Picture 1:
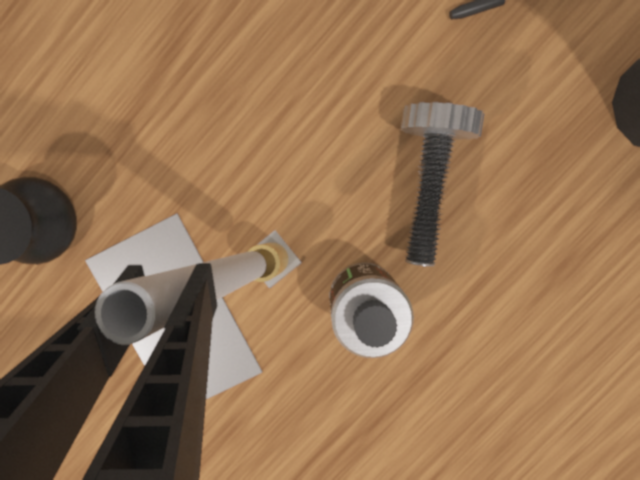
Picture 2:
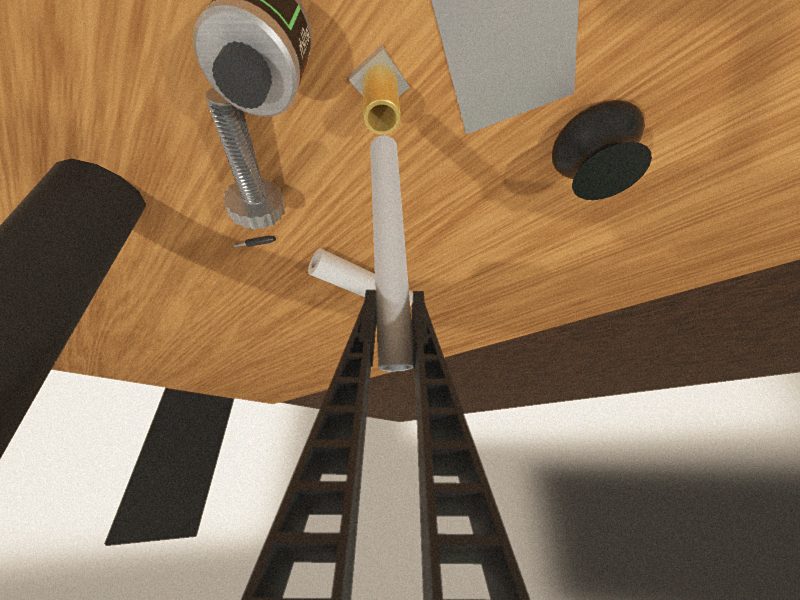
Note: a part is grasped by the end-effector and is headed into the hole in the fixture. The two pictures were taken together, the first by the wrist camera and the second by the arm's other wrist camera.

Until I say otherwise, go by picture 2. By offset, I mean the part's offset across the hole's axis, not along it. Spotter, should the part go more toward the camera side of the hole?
Yes
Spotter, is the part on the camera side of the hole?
No
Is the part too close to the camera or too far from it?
Too far
